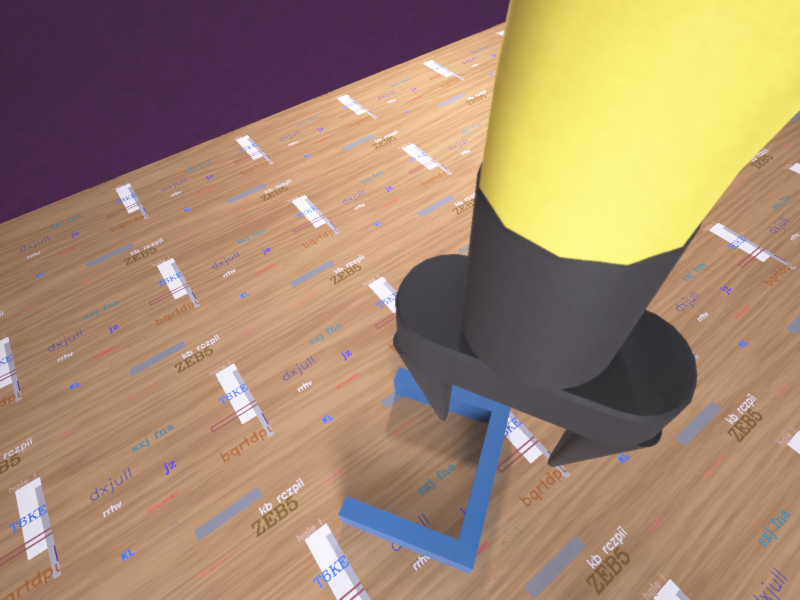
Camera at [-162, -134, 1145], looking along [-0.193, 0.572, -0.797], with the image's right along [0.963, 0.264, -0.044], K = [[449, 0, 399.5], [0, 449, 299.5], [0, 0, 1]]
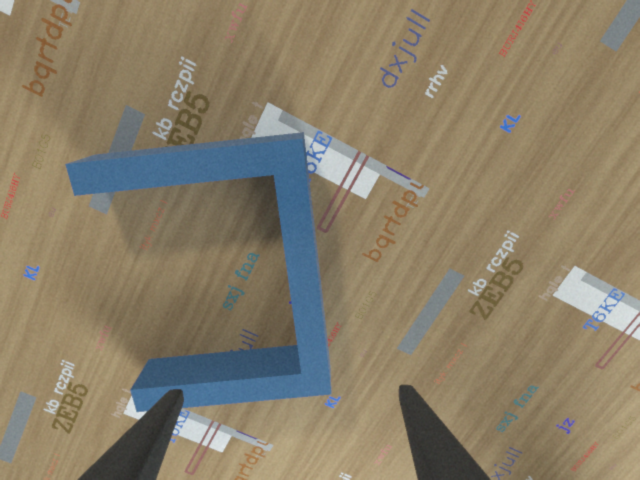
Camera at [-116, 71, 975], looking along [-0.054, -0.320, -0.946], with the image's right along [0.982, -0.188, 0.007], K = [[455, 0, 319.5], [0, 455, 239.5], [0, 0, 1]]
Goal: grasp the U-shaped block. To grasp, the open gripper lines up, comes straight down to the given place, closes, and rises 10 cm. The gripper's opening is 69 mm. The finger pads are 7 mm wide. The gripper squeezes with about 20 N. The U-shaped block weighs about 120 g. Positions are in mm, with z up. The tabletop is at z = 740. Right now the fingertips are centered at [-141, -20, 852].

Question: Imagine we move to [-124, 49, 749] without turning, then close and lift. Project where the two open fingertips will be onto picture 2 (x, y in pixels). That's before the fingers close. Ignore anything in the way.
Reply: [236, 134] and [378, 132]

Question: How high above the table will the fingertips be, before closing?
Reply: 9 mm

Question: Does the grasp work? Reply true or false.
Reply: false
